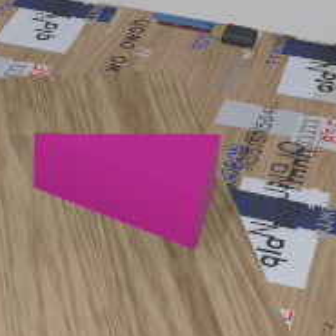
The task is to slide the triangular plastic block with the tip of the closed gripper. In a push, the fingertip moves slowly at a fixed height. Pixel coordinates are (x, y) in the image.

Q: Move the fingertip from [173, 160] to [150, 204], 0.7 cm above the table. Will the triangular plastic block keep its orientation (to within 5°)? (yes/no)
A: no
